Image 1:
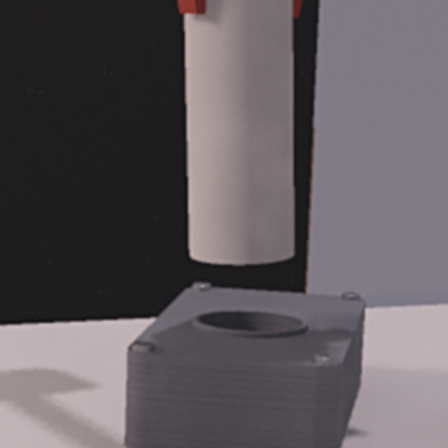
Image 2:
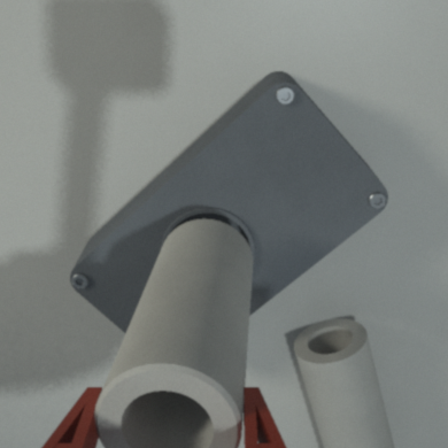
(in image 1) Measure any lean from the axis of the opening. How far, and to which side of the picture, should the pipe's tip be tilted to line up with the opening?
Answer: 3° to the left

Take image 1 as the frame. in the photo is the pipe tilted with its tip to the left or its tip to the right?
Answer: right

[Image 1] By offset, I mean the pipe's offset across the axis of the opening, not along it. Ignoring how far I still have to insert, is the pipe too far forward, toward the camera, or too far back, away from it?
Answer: It's too far back.

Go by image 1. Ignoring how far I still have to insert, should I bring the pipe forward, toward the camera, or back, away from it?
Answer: I should bring it forward.

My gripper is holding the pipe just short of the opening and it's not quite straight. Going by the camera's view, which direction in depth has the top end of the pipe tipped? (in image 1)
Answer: Toward the camera

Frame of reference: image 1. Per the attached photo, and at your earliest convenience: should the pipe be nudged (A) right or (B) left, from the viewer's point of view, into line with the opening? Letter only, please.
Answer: A
